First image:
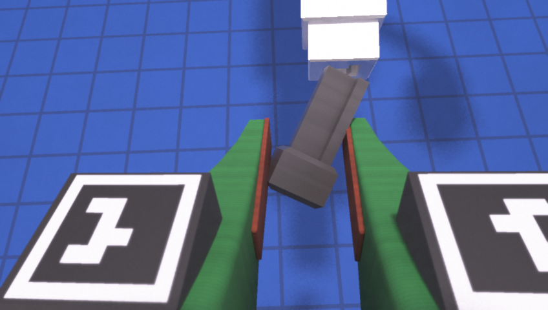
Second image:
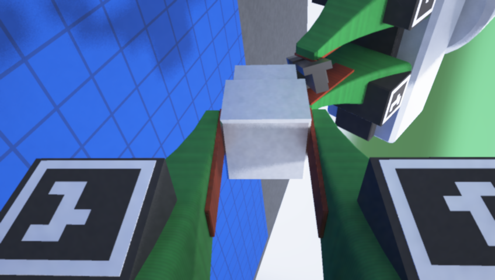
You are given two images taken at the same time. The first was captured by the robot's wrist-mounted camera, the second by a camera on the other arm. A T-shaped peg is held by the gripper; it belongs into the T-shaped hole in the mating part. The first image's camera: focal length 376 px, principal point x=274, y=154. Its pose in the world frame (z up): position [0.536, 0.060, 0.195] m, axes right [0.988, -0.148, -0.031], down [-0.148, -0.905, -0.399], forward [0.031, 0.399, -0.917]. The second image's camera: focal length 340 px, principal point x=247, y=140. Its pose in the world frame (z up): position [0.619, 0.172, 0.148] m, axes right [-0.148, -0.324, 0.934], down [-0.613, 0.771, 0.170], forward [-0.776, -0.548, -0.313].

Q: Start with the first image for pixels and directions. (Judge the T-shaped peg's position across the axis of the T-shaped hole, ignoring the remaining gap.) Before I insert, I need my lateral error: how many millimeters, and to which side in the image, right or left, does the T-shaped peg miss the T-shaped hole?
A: 0.8 mm, right
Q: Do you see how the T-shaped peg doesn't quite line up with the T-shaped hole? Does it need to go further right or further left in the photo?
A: It needs to go further left.
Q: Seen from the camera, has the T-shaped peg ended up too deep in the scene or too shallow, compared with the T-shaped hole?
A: Too shallow
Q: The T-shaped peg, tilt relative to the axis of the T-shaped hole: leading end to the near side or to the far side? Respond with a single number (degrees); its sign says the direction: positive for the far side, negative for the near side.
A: -0.5
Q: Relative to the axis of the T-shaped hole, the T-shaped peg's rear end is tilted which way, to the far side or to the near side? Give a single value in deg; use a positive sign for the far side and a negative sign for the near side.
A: +0.5
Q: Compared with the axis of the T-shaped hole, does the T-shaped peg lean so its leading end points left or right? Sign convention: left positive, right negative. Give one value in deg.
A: -25.5
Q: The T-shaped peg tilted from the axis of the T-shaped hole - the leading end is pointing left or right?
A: Right
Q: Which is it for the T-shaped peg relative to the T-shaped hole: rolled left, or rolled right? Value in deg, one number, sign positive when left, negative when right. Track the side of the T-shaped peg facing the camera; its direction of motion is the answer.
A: -14.1
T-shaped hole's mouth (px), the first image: x=340, y=71
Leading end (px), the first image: x=344, y=76
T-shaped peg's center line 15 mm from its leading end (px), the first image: x=311, y=146
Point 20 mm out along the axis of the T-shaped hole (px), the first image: x=341, y=155
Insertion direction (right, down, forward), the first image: [0.00, -1.00, 0.09]
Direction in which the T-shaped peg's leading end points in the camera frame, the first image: [0.42, -0.91, 0.00]
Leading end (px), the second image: x=319, y=78
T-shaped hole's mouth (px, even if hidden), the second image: x=265, y=89
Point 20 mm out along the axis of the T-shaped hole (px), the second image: x=265, y=51
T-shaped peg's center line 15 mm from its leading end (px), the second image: x=310, y=72
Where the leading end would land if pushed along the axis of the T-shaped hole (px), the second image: x=322, y=90
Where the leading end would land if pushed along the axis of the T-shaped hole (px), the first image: x=343, y=47
